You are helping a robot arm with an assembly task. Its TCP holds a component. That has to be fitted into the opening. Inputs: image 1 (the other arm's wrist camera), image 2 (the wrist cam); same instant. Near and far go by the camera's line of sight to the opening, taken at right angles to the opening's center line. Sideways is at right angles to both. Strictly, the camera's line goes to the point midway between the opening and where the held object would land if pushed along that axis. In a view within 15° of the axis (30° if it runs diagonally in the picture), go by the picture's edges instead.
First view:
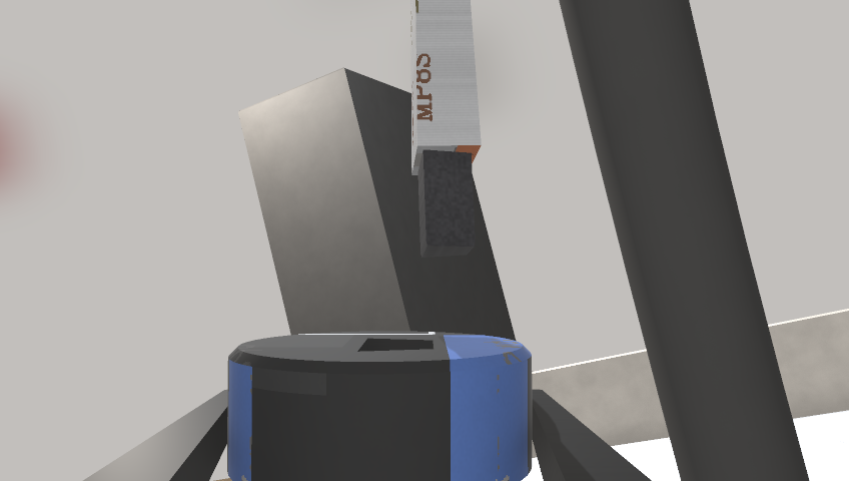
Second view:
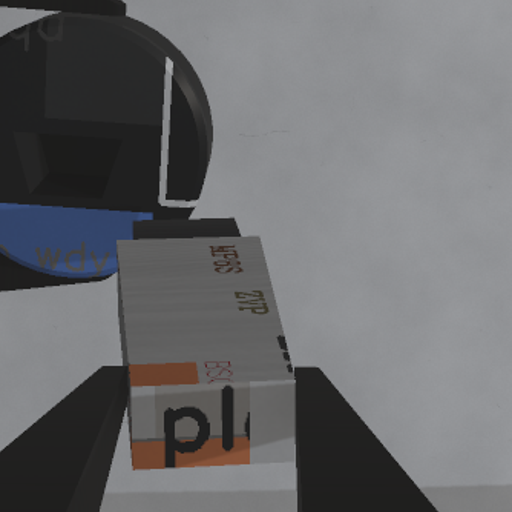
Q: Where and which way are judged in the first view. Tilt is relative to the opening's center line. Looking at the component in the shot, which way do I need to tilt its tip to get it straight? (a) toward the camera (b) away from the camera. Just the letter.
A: b

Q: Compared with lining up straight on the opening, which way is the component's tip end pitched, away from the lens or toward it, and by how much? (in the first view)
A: Toward the lens, 7°

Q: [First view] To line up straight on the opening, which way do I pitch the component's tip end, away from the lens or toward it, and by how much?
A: Away from the lens, 7°

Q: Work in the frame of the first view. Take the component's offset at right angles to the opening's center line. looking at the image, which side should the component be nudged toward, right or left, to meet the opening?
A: left

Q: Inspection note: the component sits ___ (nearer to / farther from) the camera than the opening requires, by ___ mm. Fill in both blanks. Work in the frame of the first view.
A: Farther from, 30.4 mm

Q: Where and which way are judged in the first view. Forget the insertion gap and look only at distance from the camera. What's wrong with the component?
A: Too far from the camera.

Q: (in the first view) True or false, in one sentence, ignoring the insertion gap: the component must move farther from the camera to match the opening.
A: False, it must not move farther from the camera.

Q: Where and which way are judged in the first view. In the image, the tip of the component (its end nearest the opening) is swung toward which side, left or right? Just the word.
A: right

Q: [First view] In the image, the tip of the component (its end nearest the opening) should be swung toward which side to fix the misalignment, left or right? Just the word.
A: left
